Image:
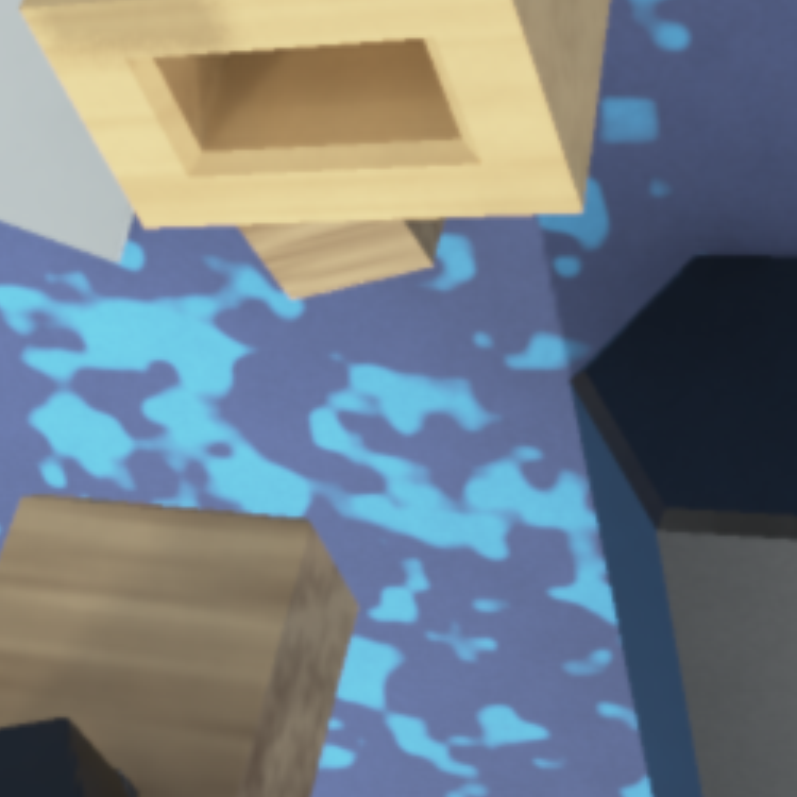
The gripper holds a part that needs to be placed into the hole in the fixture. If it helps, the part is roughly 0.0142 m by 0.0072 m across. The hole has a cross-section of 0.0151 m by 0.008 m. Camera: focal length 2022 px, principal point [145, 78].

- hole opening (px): [303, 111]
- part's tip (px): [192, 540]
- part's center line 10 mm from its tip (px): [126, 749]
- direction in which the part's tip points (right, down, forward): [0.29, -0.75, 0.59]
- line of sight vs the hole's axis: 51°
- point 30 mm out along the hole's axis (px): [175, 631]
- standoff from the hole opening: 25.5 mm
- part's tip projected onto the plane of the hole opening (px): [298, 111]

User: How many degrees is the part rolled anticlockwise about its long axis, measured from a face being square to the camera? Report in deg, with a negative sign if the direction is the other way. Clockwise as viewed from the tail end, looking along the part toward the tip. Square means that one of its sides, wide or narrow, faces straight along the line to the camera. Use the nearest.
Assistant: 28

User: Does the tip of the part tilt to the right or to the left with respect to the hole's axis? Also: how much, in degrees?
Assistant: 3° right

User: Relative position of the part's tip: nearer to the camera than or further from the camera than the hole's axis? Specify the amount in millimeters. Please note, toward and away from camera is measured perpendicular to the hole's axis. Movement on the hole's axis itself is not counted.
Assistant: 0.1 mm further
